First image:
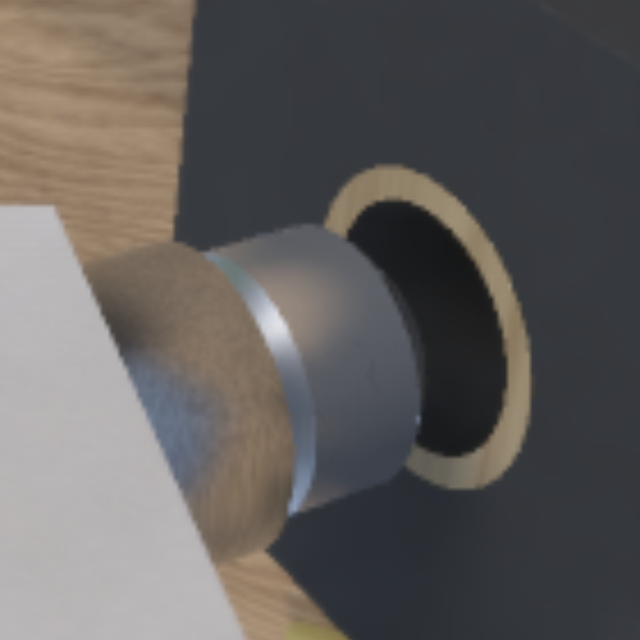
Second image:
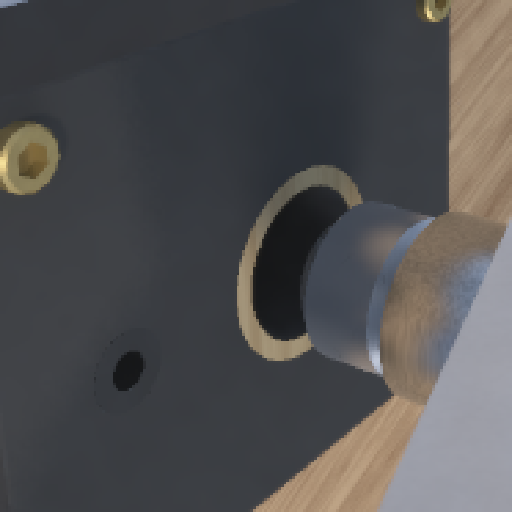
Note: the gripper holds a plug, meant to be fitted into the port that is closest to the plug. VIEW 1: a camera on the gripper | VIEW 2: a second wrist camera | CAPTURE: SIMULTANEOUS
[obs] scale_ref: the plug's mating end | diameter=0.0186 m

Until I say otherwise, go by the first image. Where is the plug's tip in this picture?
(367, 344)

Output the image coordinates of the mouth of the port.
(418, 328)

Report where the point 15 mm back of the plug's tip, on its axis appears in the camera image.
(187, 401)

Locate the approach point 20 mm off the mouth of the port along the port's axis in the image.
(181, 403)

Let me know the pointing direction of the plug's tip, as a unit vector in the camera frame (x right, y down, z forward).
[0.88, -0.21, 0.43]

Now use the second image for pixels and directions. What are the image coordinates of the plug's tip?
(336, 273)

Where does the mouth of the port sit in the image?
(305, 263)

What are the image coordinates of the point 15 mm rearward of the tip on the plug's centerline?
(444, 307)

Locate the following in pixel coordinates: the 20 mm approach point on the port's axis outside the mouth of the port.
(447, 308)

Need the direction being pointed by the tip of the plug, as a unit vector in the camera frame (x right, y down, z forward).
[-0.88, -0.21, 0.43]

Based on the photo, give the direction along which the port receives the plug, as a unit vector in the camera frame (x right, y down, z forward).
[-0.88, -0.21, 0.43]

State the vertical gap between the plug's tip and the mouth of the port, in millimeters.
4.6 mm

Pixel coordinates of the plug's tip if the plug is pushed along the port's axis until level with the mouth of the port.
(305, 263)

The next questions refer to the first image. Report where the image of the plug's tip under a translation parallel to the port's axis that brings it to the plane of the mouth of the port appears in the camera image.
(418, 327)

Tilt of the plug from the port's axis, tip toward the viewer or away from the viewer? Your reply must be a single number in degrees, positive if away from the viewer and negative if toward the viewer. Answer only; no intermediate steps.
0

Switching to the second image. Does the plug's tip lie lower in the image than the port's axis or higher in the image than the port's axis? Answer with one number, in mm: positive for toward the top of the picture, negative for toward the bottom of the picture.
0.0

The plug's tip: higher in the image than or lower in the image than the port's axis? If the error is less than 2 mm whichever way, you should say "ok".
ok
